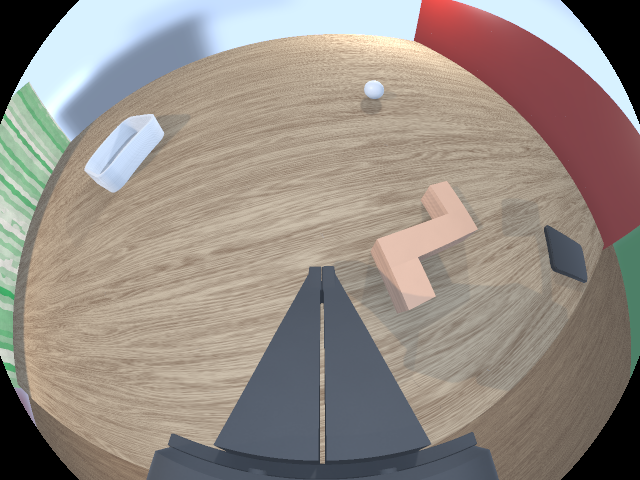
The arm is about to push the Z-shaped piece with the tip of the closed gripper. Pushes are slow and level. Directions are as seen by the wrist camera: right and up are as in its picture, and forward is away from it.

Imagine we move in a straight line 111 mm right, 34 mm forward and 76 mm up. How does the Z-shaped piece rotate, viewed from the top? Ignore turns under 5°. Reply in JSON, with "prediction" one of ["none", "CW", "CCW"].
{"prediction": "CW"}
